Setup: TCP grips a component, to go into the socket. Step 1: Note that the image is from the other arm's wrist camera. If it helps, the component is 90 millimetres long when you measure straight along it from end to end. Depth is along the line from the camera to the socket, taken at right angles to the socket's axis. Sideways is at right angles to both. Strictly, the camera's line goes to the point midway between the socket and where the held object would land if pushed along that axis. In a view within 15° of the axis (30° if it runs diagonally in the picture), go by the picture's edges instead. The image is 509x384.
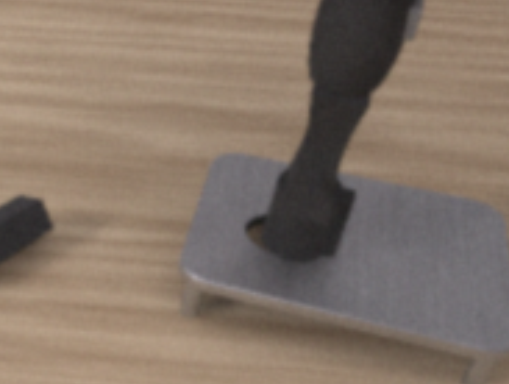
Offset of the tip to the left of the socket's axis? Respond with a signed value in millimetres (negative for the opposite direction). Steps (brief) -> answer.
Tip at (292, 244), socket at (281, 234)
Gap along the axis ≈ 0.2 mm
Pushed straight in, it lands at (292, 244)
Its miss has a component of 13.6 px to the right
Scale that way ≈ 4.05 px/mm
Offset = 13.6 / 4.05 = 3.4 mm
Answer: -3.4
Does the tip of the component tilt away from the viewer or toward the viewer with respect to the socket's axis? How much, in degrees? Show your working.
If it were straight, the component would be seen about 55° from end-on
It's seen about 55° from end-on
Its back end leans 55 - 55 = 0°
Answer: 0 degrees
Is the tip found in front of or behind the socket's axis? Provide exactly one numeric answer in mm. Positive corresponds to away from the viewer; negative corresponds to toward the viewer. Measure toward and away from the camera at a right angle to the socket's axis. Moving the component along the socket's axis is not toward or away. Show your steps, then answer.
Tip at (292, 244), socket at (281, 234)
Gap along the axis ≈ 0.2 mm
Pushed straight in, it lands at (292, 244)
Its miss has a component of 7.0 px toward the viewer
Scale that way ≈ 2.17 px/mm
Offset = 7.0 / 2.17 = 3.2 mm
Answer: -3.2
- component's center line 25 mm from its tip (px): (317, 162)
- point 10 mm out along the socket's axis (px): (290, 203)
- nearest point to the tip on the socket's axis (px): (281, 234)
